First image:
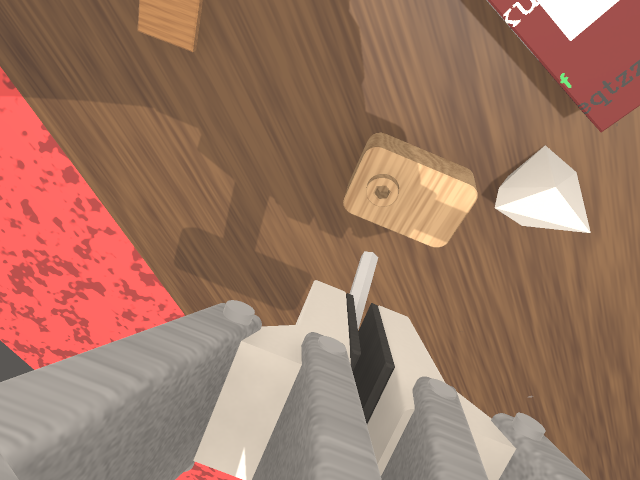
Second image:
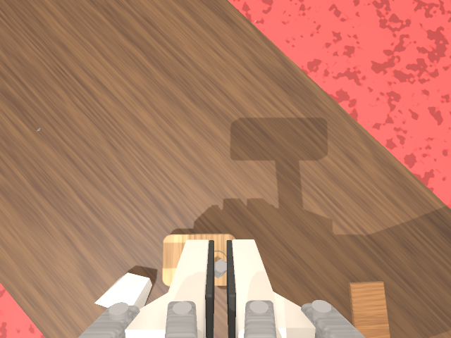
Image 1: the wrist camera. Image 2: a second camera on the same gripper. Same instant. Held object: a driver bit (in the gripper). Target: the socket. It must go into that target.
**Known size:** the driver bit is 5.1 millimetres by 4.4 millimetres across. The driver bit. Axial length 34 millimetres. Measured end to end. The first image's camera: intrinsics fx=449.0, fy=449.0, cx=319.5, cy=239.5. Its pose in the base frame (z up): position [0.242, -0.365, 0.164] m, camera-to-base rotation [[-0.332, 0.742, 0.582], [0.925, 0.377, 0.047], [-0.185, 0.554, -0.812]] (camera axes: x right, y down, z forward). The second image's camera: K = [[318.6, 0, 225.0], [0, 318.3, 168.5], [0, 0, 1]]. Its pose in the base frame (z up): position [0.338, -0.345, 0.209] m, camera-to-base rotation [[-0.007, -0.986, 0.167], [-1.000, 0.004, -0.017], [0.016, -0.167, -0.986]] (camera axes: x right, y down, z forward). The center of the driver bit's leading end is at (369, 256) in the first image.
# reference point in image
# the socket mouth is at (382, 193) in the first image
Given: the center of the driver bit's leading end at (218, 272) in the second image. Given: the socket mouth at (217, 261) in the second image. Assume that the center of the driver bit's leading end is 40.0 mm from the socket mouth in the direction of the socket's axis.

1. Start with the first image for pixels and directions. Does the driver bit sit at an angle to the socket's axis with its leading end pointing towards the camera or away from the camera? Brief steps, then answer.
If it were straight, the driver bit would be seen about 36° from end-on
It's seen about 48° from end-on
Its tail end leans 48 - 36 = 12° away from the camera, so its leading end points towards the camera
Answer: towards

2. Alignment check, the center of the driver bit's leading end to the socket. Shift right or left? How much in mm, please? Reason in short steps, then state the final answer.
Leading end at (369, 256), socket at (382, 193)
Gap along the axis ≈ 40.0 mm
Pushed straight in, it lands at (380, 191)
Its miss has a component of 2.1 px left
Scale that way ≈ 2.78 px/mm
Offset = 2.1 / 2.78 = 0.8 mm
Answer: 0.8 mm right
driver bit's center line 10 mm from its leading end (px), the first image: (362, 282)
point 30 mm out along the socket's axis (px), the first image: (375, 239)
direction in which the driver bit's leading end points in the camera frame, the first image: [0.28, -0.68, 0.67]
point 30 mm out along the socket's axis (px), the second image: (216, 269)
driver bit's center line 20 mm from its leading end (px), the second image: (219, 269)
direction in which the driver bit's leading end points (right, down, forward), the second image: [-0.05, 0.37, 0.93]
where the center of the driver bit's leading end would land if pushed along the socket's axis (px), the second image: (218, 262)
